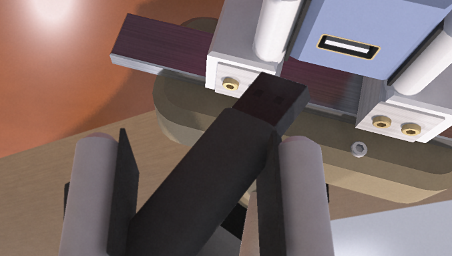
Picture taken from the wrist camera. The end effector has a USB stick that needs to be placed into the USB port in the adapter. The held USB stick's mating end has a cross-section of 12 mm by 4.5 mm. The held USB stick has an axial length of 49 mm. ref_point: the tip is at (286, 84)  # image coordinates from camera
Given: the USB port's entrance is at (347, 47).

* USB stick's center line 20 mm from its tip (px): (230, 153)
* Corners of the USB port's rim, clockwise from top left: (323, 34), (379, 47), (370, 59), (317, 46)
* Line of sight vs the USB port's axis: 54°
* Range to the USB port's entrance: 10.0 cm
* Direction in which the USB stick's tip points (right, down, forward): [0.63, -0.75, 0.23]
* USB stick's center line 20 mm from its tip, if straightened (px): (265, 169)
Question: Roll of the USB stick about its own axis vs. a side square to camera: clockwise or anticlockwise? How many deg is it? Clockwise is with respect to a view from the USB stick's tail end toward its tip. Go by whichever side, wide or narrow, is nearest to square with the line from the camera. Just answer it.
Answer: 36° anticlockwise
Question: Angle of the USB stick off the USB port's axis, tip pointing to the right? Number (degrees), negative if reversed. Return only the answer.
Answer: 22
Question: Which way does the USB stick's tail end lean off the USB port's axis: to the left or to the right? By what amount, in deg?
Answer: 22° left
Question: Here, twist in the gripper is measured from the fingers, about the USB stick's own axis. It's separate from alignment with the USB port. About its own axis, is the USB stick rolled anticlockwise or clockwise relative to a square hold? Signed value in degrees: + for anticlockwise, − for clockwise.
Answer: 29
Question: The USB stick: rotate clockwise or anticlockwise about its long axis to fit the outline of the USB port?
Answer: Clockwise
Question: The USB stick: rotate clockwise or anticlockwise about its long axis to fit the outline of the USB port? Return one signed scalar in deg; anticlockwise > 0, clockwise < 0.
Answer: -28
